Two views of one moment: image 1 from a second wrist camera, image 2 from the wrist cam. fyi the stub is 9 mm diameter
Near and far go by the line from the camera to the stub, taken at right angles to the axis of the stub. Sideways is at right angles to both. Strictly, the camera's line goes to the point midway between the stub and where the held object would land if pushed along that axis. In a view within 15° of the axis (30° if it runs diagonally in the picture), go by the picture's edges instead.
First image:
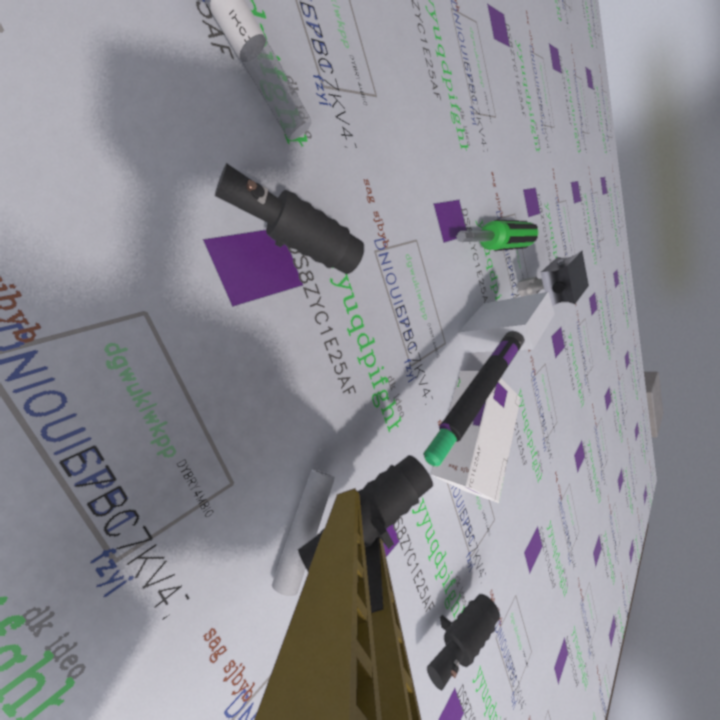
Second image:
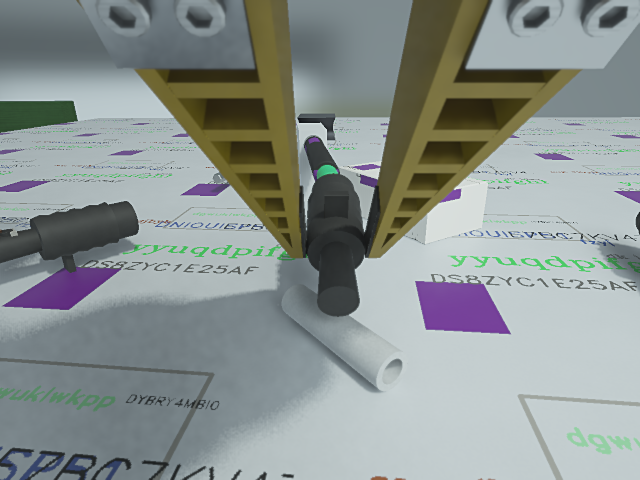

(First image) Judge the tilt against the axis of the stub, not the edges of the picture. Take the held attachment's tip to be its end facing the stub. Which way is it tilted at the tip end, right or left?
right

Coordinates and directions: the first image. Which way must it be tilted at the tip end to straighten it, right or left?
left

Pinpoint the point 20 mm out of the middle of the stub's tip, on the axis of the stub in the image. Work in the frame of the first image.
[405, 497]

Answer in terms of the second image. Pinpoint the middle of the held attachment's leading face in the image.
[333, 192]

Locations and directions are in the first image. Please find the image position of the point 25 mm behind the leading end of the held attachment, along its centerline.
[375, 506]

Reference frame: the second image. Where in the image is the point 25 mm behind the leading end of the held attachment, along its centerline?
[334, 229]

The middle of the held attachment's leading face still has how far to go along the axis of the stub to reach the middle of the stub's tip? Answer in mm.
5.7 mm

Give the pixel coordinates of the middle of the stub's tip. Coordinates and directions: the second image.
[331, 184]

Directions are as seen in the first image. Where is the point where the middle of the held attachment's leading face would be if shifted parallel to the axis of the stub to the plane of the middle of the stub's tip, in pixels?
[427, 460]

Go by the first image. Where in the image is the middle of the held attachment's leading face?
[420, 470]

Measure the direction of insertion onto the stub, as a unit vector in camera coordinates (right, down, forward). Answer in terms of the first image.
[0.64, -0.57, 0.52]

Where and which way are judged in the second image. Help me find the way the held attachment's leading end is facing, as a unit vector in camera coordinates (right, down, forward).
[0.00, -0.60, 0.80]

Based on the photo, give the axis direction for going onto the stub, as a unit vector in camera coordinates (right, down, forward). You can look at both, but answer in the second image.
[-0.08, -0.37, 0.93]

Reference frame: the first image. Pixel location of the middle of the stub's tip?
[429, 461]

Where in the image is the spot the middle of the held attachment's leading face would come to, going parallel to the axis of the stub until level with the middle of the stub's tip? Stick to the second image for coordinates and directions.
[331, 188]

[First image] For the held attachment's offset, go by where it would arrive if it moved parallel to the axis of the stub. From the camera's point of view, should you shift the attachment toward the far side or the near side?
The near side

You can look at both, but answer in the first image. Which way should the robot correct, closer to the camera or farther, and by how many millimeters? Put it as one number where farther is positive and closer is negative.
-1.1 mm

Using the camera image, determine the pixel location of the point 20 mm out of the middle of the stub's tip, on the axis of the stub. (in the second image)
[337, 198]

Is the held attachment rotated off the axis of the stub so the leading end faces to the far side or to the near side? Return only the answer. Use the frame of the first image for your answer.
Near side

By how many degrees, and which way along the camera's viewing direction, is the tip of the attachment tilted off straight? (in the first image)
7° toward the camera

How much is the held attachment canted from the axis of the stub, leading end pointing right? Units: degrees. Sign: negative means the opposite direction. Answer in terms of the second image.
10
